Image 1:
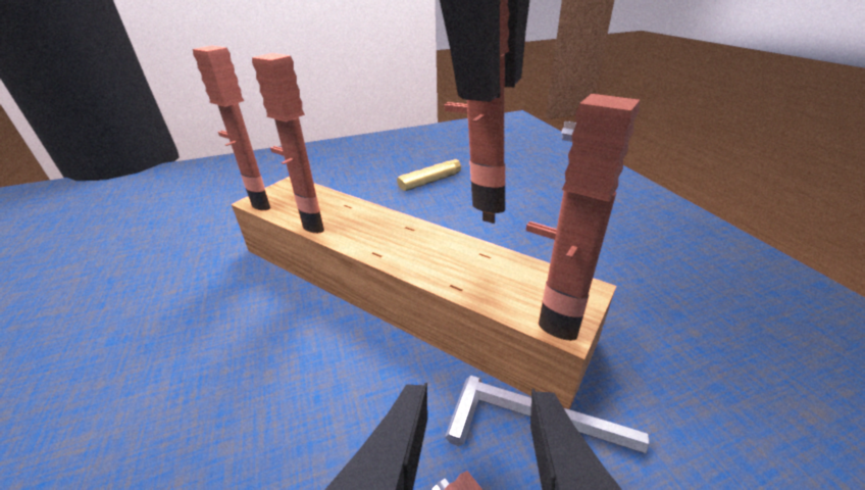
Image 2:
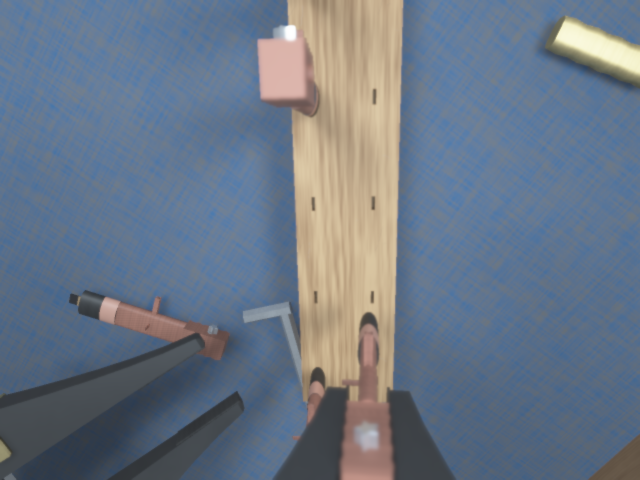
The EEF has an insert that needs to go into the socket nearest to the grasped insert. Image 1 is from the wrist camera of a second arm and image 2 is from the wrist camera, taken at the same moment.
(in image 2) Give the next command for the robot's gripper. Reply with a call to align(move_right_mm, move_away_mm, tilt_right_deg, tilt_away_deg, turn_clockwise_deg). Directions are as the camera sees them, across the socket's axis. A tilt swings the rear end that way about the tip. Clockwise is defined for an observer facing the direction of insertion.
align(2.7, -1.4, 3, 4, 0)

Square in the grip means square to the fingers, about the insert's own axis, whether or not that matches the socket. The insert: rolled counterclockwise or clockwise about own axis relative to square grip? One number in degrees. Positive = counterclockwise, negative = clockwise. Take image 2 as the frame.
0.0
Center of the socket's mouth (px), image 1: (485, 256)
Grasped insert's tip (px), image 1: (488, 221)
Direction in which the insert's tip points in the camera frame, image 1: [0.11, 0.79, 0.60]
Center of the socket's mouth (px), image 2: (372, 297)
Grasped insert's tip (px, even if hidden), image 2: (368, 322)
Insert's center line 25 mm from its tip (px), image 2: (368, 357)
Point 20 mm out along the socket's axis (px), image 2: (376, 320)
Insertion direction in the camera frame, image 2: [0.05, -0.26, 0.97]
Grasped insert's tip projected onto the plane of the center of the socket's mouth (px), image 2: (365, 301)
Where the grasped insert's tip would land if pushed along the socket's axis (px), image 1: (486, 260)

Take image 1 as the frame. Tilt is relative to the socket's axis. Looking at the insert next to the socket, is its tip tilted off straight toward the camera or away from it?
Its tip is tilted off away from the camera.

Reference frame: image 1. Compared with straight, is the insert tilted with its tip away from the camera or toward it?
It's tilted with its tip away from the camera.

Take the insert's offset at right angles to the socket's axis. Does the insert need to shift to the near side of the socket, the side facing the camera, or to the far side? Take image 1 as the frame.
far

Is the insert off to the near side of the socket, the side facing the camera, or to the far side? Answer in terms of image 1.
near
